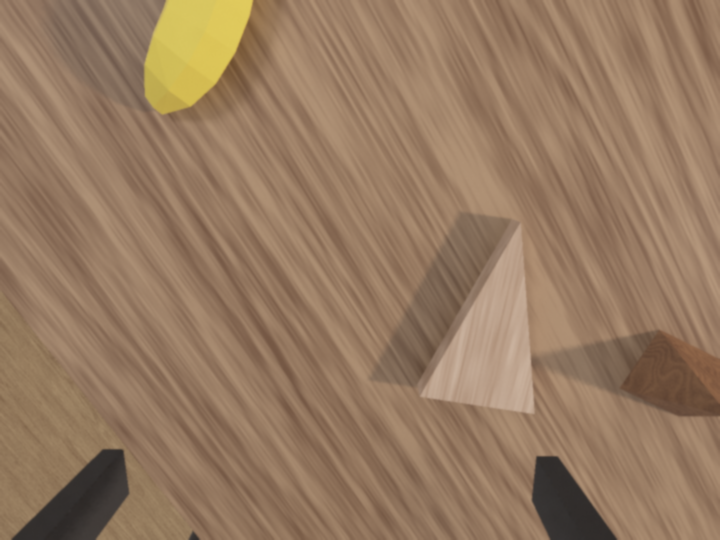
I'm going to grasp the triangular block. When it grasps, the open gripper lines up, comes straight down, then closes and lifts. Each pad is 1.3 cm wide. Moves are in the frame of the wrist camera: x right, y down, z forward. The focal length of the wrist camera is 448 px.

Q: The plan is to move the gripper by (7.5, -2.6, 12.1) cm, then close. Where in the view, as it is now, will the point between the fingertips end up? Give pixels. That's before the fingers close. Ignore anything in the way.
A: (489, 318)

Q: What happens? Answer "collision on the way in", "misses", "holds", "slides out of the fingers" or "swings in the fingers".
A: holds
